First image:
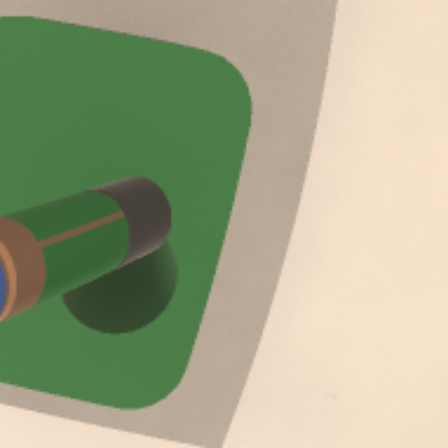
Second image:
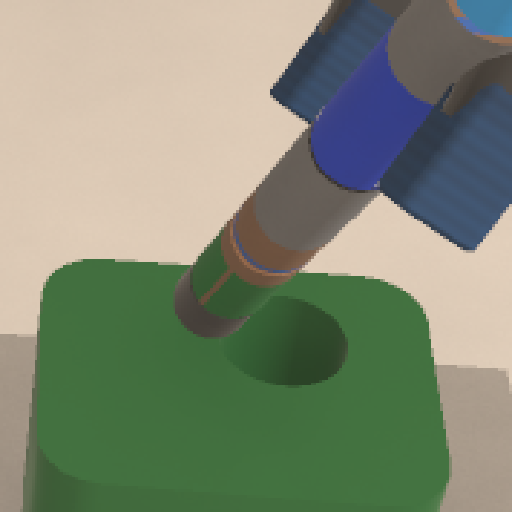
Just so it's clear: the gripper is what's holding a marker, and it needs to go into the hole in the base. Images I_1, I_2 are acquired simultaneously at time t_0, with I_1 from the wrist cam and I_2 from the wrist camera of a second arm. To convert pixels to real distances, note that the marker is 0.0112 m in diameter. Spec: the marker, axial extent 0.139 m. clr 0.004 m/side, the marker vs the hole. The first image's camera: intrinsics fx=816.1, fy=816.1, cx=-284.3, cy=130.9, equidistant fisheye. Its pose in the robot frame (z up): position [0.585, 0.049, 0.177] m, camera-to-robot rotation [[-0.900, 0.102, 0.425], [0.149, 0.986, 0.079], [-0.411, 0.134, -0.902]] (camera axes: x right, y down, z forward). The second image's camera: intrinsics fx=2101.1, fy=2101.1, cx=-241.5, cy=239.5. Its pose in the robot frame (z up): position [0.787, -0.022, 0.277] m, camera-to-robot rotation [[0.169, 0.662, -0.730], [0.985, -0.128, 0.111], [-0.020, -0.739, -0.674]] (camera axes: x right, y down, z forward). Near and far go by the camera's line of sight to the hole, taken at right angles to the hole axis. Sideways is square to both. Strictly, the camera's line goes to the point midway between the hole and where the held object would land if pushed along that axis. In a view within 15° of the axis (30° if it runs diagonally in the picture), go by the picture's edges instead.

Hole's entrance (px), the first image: (118, 275)
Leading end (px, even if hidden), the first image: (140, 214)
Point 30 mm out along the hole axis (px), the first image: (129, 351)
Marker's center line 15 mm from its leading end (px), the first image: (88, 234)
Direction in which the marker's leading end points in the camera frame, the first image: [0.84, -0.10, 0.54]
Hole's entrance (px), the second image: (282, 340)
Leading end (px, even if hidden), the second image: (209, 303)
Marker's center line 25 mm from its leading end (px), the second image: (248, 261)
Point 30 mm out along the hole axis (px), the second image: (314, 189)
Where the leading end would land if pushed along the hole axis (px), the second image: (204, 333)
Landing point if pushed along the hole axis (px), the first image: (137, 204)

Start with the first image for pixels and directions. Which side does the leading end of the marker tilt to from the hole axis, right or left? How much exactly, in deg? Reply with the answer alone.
Right, 31°

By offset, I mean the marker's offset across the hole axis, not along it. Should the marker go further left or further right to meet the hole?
left

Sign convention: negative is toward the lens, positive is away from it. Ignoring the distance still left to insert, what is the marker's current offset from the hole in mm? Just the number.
-10.1

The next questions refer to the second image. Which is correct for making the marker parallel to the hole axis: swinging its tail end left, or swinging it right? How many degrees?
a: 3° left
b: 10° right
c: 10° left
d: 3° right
c

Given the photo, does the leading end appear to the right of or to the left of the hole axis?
Left

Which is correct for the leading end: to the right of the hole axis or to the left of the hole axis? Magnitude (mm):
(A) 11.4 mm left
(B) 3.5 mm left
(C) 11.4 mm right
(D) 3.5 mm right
A
